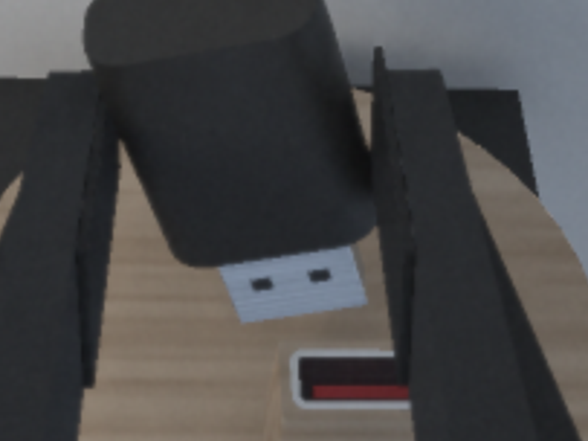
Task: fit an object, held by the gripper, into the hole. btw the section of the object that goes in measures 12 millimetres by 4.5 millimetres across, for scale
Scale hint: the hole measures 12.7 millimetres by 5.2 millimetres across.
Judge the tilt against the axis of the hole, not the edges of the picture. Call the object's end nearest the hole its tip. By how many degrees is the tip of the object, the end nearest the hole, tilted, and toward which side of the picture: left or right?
18° to the right
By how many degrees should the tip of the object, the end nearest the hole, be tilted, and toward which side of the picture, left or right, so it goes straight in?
18° to the left
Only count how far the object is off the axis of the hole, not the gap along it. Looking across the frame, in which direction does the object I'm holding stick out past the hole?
To the left.
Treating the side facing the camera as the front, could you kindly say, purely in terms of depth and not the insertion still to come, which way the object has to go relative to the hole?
Toward the back
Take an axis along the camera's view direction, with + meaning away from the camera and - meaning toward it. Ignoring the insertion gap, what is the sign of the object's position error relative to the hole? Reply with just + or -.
-
